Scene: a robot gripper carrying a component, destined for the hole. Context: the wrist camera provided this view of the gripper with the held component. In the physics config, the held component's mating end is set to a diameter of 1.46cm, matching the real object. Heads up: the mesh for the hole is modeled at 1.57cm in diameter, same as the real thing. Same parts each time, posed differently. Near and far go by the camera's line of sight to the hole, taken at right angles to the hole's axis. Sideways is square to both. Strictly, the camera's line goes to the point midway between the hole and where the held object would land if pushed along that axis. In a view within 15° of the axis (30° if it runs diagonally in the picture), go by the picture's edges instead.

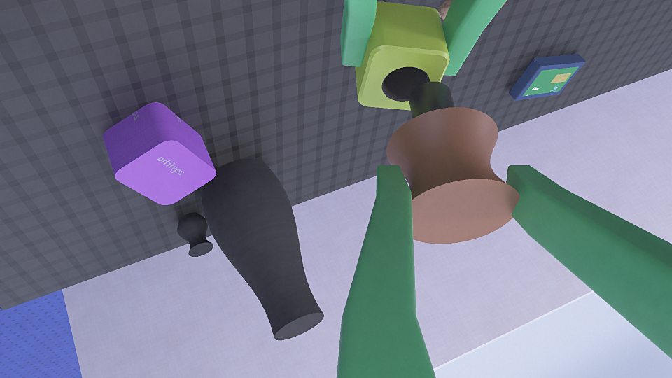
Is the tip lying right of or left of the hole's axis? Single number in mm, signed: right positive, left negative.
7.4

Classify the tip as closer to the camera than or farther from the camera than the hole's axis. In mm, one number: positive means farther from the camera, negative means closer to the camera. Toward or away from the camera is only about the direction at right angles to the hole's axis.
2.9

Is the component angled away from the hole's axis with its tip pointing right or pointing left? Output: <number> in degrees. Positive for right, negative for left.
-2

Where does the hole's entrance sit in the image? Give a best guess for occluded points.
(405, 84)

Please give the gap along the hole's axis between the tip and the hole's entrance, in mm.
4.7 mm

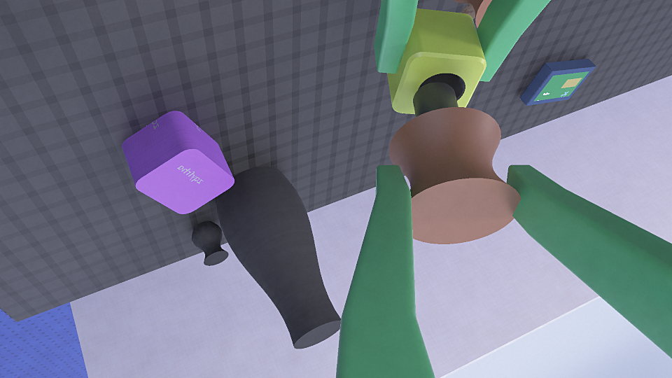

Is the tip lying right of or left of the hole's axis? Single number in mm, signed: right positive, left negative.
-3.0

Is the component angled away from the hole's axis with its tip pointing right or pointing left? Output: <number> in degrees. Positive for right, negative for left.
0

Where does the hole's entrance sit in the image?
(441, 90)

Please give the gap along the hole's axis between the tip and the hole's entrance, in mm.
1.9 mm

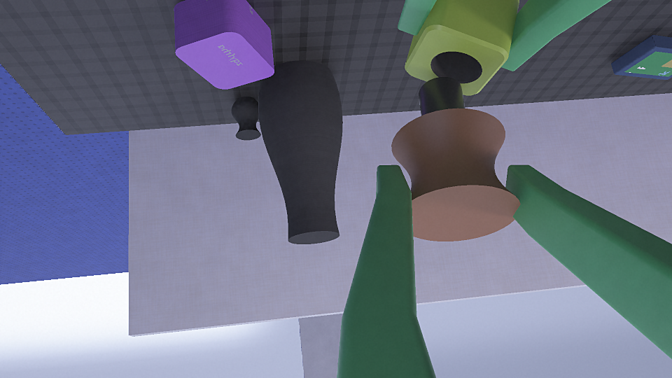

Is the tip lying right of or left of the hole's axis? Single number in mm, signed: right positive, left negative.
-3.4

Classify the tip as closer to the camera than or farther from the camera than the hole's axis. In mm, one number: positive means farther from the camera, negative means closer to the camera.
10.1

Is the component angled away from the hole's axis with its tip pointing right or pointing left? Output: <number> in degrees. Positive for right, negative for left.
-17

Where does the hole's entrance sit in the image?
(456, 68)

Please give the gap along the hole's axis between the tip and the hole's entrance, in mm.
2.9 mm

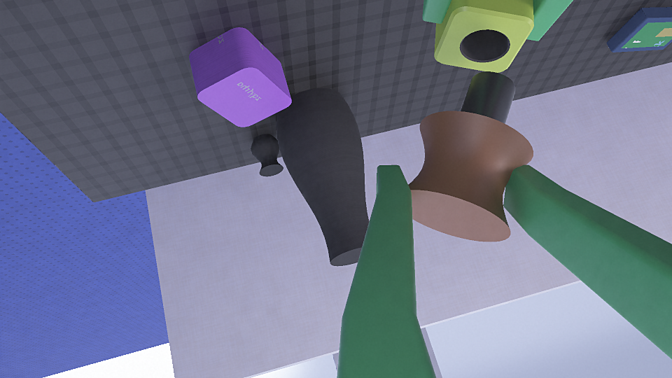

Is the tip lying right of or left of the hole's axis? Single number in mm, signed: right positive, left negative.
3.0

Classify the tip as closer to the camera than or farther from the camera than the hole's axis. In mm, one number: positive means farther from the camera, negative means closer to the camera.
-0.7

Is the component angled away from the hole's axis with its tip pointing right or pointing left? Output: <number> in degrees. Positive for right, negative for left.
15

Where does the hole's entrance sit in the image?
(484, 46)

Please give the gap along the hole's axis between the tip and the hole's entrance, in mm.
16.6 mm

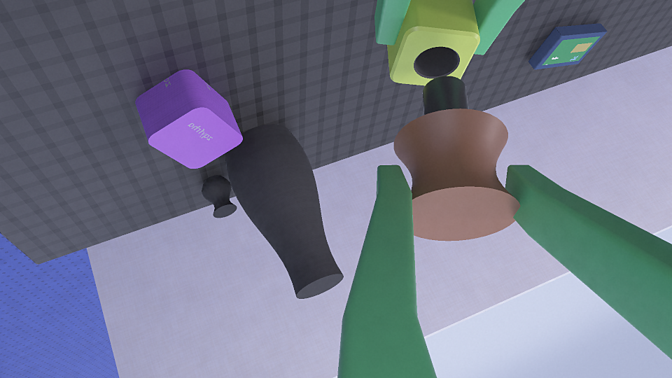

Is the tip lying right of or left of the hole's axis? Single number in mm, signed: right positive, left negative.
1.2

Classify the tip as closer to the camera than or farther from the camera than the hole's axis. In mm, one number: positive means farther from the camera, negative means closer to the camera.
-5.4

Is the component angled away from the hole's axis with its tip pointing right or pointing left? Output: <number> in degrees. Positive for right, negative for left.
2

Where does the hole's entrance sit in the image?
(436, 63)

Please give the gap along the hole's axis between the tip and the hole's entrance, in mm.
17.1 mm

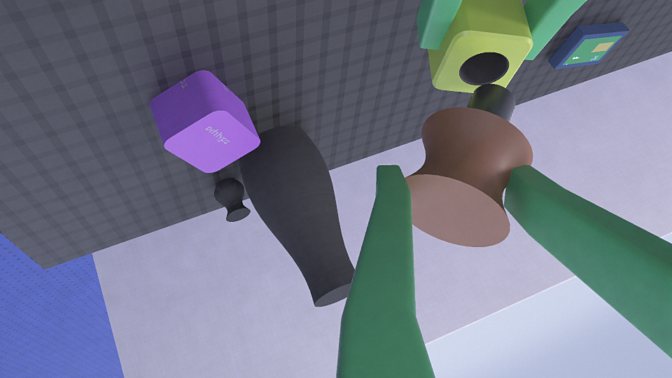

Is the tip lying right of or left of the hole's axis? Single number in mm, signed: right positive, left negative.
1.4

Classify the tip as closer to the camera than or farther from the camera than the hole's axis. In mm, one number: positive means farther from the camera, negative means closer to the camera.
4.7

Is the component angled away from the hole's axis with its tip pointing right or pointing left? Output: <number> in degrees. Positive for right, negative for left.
23

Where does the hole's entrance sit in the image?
(483, 69)

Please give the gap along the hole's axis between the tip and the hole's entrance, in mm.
9.7 mm

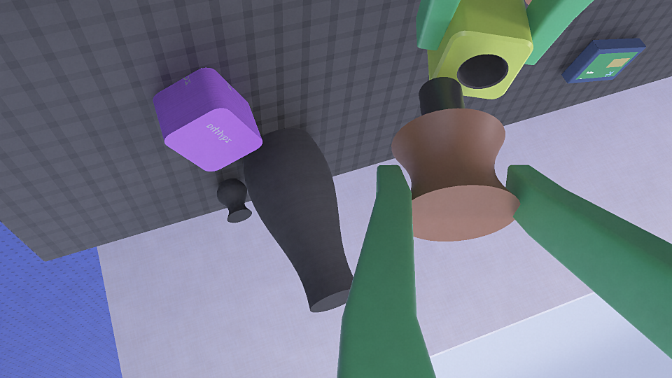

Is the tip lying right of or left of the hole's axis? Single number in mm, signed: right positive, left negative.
-14.5

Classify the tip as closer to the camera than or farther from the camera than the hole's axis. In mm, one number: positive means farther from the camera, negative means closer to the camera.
3.3

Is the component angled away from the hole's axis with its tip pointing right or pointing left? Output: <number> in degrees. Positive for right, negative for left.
-3

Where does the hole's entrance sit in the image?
(482, 72)

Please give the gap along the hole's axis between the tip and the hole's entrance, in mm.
2.5 mm
